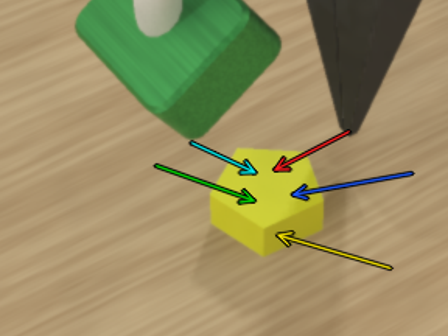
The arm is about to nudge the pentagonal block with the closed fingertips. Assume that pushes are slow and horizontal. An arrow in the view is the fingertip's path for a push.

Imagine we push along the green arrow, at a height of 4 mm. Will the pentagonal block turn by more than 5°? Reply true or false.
false

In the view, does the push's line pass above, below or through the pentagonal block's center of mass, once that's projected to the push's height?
Through it

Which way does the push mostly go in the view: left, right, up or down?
right

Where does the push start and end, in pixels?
From [156, 165] to [253, 200]
